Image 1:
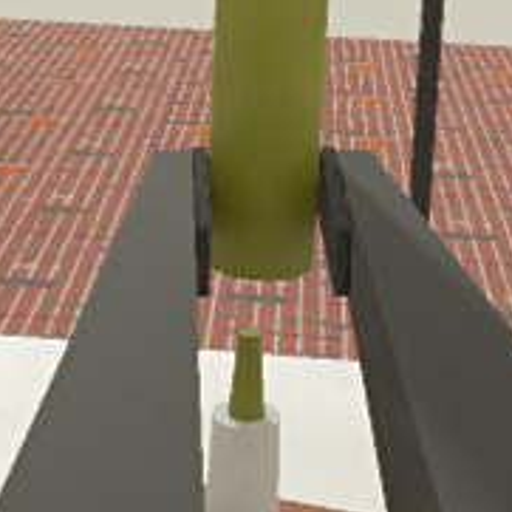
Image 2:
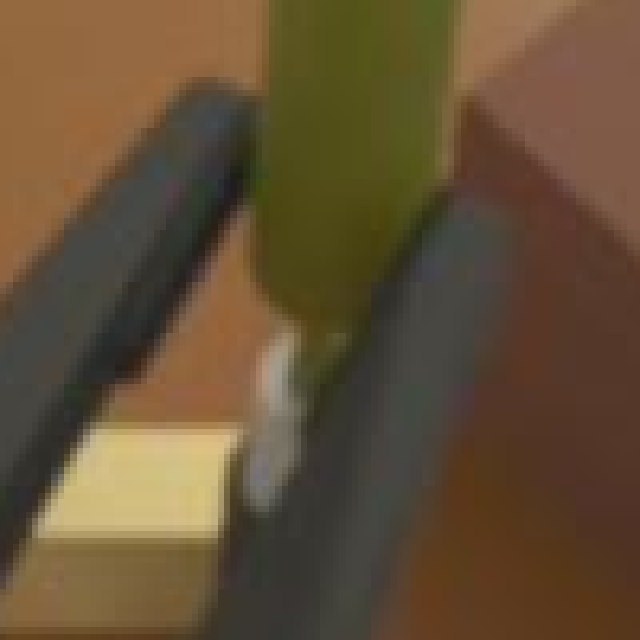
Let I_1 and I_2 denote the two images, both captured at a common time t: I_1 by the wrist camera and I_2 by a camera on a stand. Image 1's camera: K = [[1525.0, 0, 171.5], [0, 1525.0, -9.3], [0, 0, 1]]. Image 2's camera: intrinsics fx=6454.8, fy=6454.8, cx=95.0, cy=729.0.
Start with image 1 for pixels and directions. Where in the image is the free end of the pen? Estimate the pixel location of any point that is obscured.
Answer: [250, 332]
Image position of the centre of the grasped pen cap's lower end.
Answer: [259, 262]
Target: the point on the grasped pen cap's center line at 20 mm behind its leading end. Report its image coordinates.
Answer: [266, 108]
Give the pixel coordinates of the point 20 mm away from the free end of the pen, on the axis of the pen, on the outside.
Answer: [257, 180]
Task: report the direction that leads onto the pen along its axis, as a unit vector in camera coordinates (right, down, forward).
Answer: [-0.04, 0.98, 0.18]
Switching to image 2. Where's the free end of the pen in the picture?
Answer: [322, 310]
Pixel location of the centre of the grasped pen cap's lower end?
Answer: [337, 255]
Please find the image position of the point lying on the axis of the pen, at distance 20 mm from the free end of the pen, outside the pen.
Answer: [337, 178]
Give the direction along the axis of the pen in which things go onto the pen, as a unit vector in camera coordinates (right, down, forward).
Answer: [-0.02, 0.43, 0.90]
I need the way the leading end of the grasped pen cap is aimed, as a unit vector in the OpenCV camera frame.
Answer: [-0.02, 0.43, 0.90]
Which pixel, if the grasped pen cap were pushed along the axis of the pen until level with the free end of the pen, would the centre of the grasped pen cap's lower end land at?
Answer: [330, 315]
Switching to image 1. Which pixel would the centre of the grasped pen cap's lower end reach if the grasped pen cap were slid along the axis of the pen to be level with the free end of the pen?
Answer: [255, 332]
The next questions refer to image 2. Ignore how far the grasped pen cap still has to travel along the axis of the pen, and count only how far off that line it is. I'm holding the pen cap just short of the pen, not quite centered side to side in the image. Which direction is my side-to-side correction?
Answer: Leftward.
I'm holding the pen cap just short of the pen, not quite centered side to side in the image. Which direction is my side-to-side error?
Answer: Rightward.
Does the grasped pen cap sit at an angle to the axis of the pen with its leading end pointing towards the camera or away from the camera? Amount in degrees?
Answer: 0 degrees
